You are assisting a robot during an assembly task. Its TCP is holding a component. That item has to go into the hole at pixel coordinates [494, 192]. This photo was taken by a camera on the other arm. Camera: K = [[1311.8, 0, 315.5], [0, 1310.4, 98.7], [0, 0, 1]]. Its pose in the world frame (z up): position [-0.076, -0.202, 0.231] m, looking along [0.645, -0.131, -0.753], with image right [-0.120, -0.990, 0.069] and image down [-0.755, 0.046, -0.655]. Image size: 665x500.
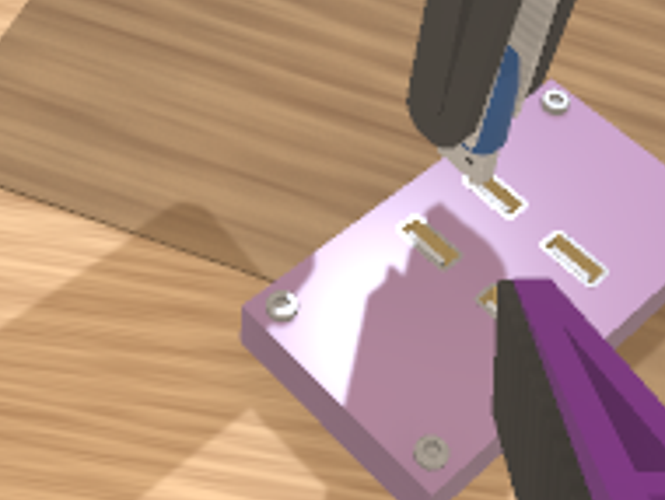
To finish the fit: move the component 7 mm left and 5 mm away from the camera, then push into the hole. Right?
Not yet. That move goes the wrong way. Swing the component's tail end 2.1 deg right and 3.3 deg away from the camera, pivoting on its tip. Turn it 2.3 deg counterclockwise, as seen from its tail end. Shift the component 7 mm right and 5 mm away from the camera. Then guide it straight in.

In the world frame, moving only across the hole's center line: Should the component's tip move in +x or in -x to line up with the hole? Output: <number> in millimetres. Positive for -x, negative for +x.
-1

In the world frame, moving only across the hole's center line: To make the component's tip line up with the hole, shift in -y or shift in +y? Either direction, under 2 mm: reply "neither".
-y

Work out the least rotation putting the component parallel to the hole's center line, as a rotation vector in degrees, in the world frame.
[3, 2, 0]

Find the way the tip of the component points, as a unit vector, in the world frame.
[0.04, -0.06, -1.00]

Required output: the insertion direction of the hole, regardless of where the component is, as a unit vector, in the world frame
[0.00, 0.00, -1.00]

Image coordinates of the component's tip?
(465, 163)

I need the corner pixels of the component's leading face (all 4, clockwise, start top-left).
(436, 151), (452, 139), (494, 176), (478, 188)

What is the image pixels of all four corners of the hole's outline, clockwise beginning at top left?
(465, 179), (480, 168), (524, 204), (508, 216)

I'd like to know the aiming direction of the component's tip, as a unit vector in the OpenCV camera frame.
[-0.02, 0.62, 0.78]

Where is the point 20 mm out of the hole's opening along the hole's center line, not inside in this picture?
(512, 131)

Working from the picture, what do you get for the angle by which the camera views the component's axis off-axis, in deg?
36.4 deg

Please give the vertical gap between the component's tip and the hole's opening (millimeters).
12 mm

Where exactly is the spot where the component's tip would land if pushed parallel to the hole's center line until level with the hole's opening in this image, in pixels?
(456, 199)
